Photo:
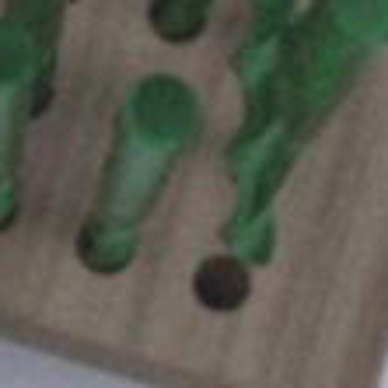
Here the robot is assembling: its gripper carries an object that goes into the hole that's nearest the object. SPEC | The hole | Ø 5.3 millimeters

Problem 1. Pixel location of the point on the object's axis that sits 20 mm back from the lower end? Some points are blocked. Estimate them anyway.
(258, 114)
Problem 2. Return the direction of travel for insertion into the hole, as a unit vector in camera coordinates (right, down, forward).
[-0.12, 0.04, 0.99]
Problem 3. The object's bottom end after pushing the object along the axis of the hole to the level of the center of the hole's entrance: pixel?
(222, 275)
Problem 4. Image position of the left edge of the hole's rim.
(191, 282)
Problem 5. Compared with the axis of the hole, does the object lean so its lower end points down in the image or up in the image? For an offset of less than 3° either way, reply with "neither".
Down
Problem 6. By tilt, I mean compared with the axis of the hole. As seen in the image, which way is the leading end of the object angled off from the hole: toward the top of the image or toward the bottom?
bottom
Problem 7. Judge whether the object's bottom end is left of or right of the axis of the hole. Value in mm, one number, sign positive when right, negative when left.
0
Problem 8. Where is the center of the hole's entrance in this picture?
(222, 283)
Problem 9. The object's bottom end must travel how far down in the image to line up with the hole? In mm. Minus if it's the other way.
1
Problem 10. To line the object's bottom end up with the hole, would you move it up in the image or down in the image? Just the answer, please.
Down
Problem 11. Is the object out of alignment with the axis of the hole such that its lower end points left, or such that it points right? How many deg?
4.9° right
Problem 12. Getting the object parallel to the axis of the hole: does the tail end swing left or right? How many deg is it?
4.9° right
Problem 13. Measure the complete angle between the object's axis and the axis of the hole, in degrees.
19.4
